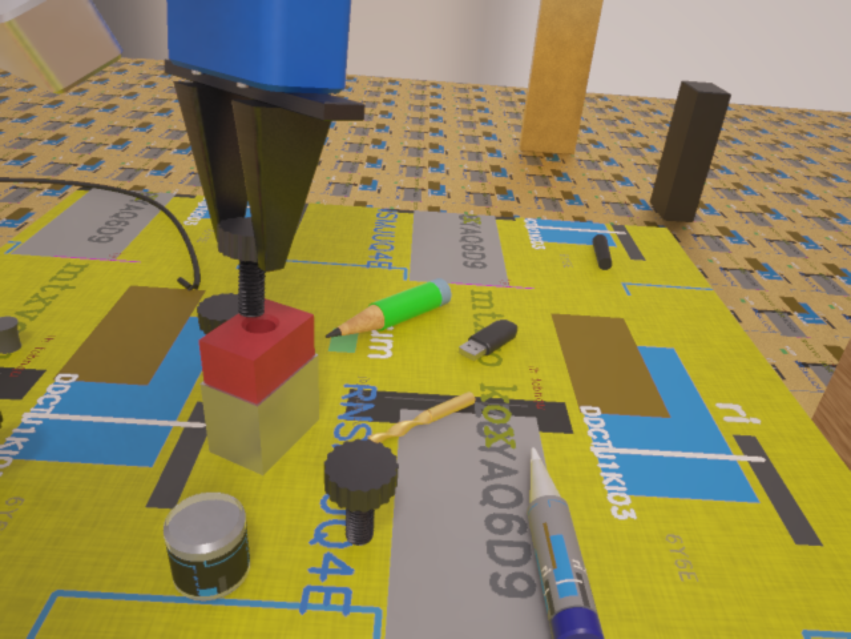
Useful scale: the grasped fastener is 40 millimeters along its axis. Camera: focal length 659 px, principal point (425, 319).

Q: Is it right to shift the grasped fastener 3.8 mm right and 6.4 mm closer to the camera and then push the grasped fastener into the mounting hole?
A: No. Tilt the grasped fastener's tail end 5° left and 7° closer to the camera, pivoting on its lower end. Then make that move, and guide it straight in.
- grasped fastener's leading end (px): (251, 312)
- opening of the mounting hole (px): (260, 323)
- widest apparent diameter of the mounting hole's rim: 30 px
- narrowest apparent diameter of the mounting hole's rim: 15 px
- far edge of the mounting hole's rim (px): (260, 315)
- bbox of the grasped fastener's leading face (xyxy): [237, 307, 264, 318]
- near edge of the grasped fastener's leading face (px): (251, 318)
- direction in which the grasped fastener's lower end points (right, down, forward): [-0.13, 0.91, 0.40]
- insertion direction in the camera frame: [-0.07, 0.85, 0.52]
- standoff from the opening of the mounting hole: 2.0 mm
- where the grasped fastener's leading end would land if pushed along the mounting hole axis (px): (251, 316)
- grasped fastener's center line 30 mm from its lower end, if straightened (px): (246, 252)
